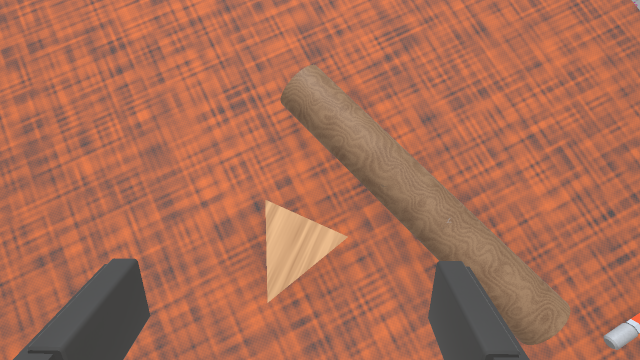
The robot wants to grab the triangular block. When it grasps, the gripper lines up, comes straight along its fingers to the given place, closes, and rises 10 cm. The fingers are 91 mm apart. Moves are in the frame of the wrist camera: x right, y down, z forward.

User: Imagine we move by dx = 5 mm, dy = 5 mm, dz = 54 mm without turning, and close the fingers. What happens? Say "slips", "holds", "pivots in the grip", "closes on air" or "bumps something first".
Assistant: slips

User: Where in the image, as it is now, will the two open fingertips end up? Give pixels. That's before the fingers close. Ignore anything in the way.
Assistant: [212, 262] and [405, 264]

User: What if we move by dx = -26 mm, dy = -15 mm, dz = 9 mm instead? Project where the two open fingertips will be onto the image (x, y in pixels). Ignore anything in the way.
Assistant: [84, 237] and [348, 239]

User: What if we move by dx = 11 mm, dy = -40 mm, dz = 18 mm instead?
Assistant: [199, 163] and [446, 165]

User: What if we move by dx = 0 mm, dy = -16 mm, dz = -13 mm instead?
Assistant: [121, 246] and [447, 249]
